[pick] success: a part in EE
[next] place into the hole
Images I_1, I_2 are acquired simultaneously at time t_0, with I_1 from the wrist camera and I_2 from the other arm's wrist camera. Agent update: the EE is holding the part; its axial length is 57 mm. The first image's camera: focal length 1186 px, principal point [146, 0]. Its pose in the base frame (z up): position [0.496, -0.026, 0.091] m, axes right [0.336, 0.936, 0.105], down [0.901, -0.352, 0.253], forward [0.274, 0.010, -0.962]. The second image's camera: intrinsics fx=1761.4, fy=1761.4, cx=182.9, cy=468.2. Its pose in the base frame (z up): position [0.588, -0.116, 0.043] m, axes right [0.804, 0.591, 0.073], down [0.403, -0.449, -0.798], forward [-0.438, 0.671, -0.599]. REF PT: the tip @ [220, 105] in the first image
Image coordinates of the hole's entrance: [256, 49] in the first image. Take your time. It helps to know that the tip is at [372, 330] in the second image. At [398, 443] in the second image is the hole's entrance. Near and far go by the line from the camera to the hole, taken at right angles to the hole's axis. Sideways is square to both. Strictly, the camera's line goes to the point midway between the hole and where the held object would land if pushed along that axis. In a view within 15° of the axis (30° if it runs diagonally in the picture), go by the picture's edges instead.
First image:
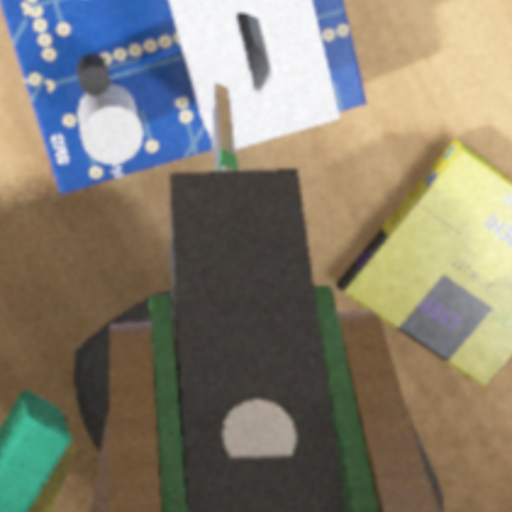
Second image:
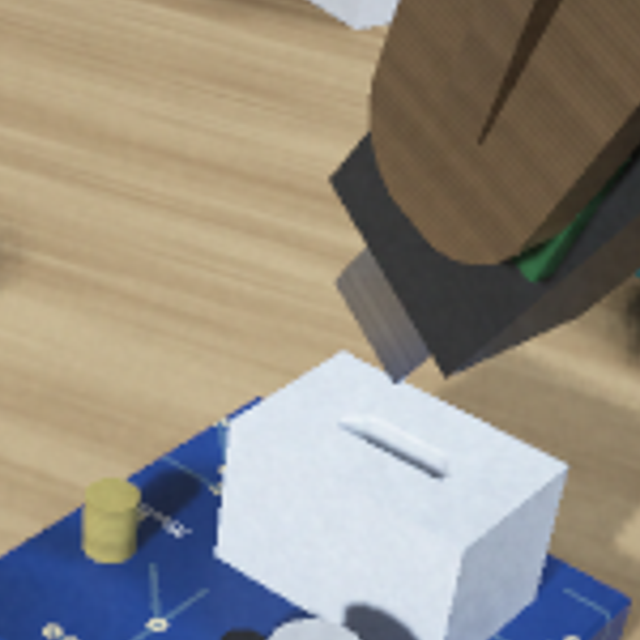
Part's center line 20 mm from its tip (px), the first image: [237, 285]
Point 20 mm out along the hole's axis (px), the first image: [297, 110]
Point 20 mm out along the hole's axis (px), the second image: [440, 211]
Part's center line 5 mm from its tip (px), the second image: [404, 299]
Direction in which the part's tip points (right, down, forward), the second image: [-0.33, 0.34, 0.88]
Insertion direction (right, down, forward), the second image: [-0.07, 0.80, 0.60]
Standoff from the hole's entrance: 13.1 mm
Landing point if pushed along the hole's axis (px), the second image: [348, 479]
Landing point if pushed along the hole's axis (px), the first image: [201, 66]
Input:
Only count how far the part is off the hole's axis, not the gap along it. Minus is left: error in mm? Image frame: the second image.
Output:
-3.3 mm
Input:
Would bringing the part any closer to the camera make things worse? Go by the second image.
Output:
Yes
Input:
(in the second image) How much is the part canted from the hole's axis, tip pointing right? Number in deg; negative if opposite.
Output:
-21
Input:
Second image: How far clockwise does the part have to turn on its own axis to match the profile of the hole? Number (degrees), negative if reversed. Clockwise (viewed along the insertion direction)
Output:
-12
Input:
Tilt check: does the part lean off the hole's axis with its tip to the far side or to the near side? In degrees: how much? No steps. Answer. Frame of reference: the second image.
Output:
28 degrees to the far side
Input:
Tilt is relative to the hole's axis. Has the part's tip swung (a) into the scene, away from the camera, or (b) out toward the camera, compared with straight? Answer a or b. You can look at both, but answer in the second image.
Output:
a
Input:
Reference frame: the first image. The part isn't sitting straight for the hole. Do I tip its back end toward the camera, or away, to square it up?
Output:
Toward
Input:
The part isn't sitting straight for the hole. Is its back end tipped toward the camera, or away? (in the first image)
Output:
Away
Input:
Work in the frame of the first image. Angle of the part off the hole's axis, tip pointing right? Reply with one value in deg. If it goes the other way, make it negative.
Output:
19
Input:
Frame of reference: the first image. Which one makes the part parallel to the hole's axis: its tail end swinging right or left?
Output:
Right
